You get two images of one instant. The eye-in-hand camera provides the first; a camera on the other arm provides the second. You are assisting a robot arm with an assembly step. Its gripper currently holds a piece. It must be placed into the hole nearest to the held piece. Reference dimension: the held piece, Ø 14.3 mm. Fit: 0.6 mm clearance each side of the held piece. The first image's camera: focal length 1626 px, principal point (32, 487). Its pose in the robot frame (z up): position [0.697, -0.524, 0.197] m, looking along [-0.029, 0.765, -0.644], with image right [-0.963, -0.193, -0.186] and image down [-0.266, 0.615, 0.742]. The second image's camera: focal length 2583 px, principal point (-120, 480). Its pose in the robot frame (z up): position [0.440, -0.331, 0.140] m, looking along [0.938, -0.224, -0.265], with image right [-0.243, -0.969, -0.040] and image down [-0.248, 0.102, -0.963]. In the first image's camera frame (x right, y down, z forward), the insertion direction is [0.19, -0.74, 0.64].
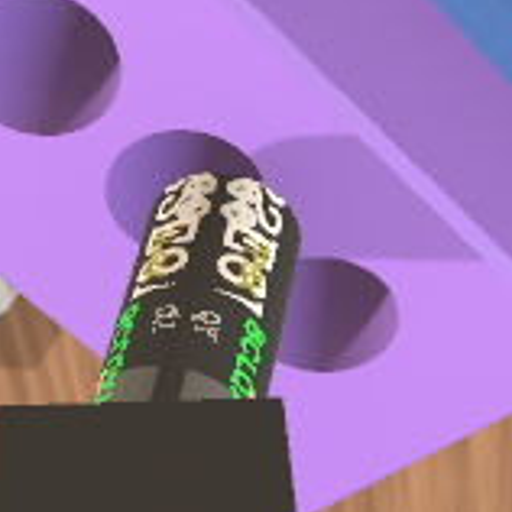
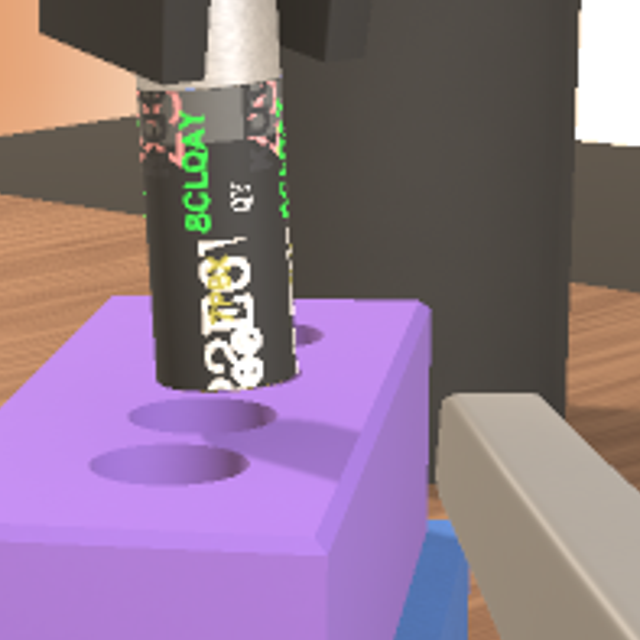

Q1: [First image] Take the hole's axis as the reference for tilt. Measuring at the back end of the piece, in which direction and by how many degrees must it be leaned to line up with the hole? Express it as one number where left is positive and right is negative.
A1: -3.4°
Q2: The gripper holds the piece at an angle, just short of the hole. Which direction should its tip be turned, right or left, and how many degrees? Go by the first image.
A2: Left, 3.4 degrees
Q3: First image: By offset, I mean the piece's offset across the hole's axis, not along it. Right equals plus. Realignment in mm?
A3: -4.2 mm
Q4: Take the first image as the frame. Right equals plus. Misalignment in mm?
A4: 4.2 mm
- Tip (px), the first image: (224, 231)
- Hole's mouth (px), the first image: (185, 197)
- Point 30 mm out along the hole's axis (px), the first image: (140, 422)
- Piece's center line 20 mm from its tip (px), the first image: (184, 384)
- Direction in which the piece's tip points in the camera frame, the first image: [0.25, -0.75, 0.61]
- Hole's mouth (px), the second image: (202, 415)
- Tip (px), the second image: (226, 379)
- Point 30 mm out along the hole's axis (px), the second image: (200, 127)
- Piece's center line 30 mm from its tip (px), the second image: (208, 84)
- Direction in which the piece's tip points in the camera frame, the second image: [0.09, 0.97, 0.22]
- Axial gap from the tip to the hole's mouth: 4.7 mm
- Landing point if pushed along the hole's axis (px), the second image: (227, 423)
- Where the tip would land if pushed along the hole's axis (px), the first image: (230, 200)
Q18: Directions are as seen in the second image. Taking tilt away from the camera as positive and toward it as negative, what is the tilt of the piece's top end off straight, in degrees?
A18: +2.1°
